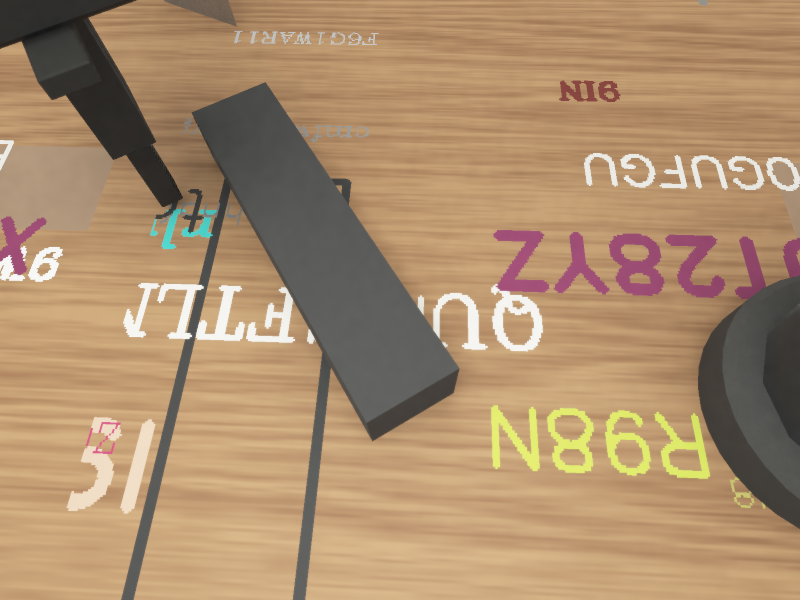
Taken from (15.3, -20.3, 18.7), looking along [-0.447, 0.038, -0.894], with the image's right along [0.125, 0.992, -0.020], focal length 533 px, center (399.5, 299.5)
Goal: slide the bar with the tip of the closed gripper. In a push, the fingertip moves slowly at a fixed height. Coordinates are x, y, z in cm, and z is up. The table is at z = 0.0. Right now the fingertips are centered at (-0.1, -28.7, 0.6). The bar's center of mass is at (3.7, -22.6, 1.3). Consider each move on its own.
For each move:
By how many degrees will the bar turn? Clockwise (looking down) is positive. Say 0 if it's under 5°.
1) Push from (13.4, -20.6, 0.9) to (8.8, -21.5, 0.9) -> 0
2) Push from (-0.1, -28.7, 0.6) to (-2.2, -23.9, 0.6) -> 20
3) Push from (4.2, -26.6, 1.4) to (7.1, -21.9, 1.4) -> -10
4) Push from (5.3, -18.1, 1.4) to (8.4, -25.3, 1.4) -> 43
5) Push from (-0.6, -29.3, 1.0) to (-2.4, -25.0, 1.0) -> 13
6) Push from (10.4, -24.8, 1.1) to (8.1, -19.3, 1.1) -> -21
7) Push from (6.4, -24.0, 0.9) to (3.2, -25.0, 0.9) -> 0
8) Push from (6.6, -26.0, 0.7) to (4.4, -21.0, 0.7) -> -23
